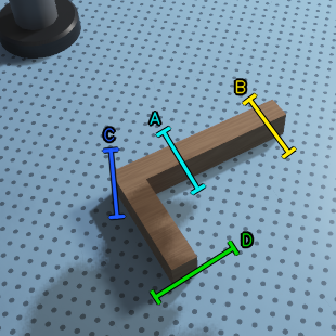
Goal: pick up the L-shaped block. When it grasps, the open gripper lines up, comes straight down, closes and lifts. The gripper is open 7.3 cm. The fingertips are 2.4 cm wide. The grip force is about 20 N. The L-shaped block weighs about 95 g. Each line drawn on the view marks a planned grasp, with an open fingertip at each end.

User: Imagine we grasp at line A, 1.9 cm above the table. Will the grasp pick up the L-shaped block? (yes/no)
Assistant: yes
